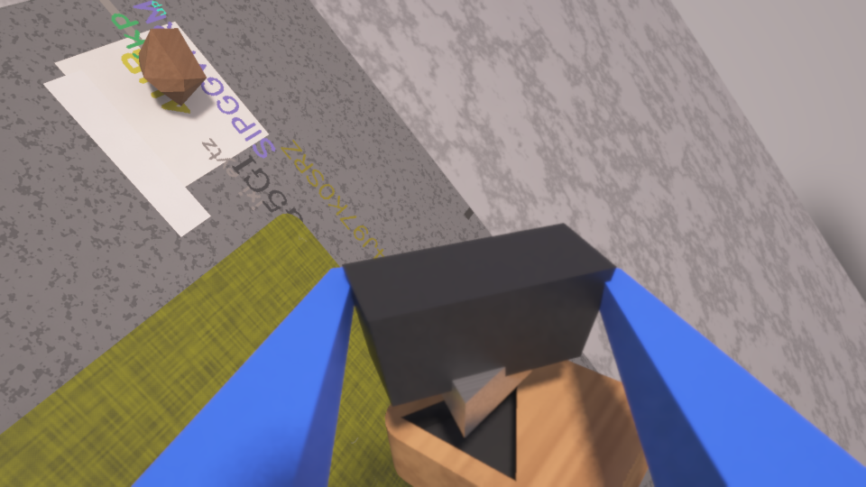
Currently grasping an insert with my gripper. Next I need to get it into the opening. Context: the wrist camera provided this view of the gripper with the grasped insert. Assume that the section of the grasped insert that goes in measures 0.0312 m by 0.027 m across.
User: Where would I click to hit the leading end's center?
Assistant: (473, 379)
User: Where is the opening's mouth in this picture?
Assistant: (477, 419)
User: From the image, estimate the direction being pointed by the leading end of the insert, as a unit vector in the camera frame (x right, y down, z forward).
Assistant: [0.00, 0.87, 0.50]
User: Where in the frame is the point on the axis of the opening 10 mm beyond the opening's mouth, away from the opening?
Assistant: (474, 390)
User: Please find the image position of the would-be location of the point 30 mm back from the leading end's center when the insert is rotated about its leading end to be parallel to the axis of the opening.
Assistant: (465, 273)
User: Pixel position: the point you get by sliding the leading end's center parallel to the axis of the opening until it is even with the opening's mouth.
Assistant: (476, 411)
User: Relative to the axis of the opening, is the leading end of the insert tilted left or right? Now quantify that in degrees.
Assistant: Left, 5°
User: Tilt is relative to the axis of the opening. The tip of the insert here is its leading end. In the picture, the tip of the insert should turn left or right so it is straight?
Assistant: right
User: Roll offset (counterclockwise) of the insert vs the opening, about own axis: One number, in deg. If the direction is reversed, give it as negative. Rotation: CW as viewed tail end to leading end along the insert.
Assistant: -32
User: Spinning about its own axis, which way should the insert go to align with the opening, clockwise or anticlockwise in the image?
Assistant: It should go anticlockwise.
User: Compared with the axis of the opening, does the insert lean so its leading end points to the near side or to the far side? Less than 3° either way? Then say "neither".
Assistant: Near side
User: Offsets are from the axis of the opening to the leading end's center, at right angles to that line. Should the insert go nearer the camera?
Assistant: Yes
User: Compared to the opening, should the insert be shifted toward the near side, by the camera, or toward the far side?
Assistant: Toward the near side, 2 mm.
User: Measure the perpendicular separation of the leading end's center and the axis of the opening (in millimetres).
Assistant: 2 mm
